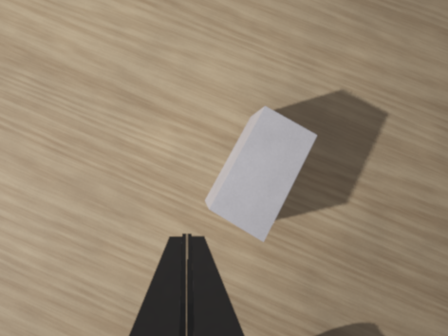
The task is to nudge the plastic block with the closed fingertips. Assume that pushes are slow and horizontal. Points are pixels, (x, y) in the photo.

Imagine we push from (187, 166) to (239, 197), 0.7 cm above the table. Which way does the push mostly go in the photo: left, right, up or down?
right

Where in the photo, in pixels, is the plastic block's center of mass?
(256, 170)

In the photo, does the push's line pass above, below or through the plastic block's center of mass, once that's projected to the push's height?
Below it

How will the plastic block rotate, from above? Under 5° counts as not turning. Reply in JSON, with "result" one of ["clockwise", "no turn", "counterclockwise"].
{"result": "counterclockwise"}
